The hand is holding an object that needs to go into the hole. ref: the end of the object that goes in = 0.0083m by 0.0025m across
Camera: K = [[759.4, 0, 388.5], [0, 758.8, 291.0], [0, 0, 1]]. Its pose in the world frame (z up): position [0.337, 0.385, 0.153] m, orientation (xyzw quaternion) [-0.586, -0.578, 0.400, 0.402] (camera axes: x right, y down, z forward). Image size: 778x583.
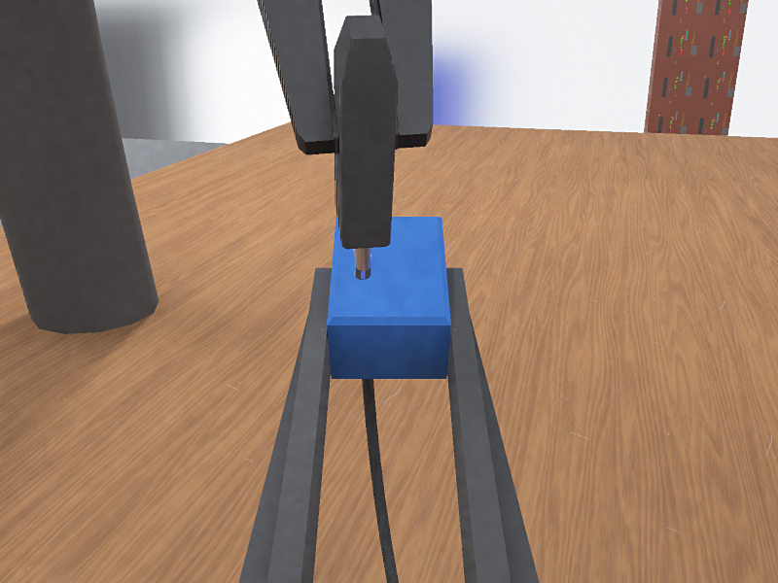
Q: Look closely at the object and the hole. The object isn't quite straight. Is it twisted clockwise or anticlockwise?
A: anticlockwise
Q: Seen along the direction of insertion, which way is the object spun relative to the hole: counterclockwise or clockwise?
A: It's spun counterclockwise.
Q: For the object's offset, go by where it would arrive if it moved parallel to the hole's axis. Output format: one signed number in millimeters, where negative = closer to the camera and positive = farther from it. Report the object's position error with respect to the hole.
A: -10.0
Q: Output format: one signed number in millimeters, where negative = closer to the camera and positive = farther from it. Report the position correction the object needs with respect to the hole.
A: 10.0
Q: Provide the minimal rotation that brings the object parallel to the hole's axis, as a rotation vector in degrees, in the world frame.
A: [2, 1, -1]
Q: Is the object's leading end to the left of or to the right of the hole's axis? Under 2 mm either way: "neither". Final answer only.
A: neither
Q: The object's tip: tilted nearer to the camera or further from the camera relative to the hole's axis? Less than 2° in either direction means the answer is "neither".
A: neither
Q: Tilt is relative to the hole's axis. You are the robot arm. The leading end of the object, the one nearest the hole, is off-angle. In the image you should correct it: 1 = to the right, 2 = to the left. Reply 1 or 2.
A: 1
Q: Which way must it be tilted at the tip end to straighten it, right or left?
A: right
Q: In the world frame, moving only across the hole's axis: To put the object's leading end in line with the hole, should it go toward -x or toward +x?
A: -x
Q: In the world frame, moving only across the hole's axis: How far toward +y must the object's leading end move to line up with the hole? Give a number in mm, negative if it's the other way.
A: -0.1
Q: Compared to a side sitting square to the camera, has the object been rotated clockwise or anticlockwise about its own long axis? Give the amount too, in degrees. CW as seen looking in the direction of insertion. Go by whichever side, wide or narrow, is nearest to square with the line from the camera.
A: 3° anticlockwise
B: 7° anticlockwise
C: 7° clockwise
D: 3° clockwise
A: B
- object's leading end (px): (361, 257)
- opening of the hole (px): (363, 264)
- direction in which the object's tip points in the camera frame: [-0.04, 0.75, 0.66]
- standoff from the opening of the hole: 10.4 mm
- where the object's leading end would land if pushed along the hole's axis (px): (362, 299)
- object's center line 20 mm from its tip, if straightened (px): (358, 161)
